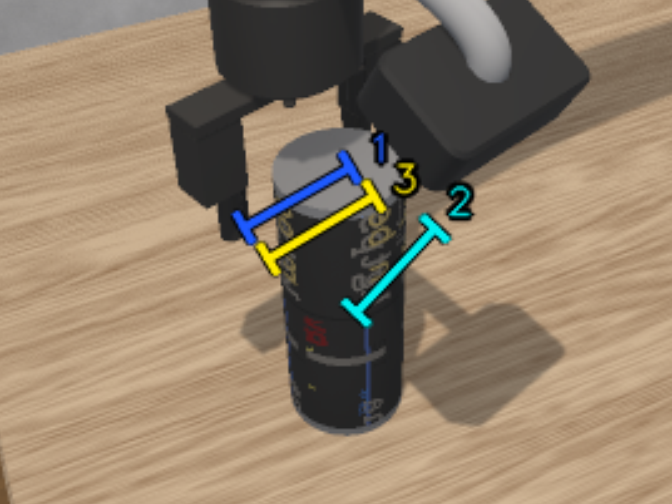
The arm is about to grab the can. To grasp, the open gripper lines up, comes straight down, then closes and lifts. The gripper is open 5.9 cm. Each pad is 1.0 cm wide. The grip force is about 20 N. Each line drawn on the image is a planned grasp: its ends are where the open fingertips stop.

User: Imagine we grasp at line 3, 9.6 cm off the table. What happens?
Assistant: It's held firmly, and lifts cleanly.
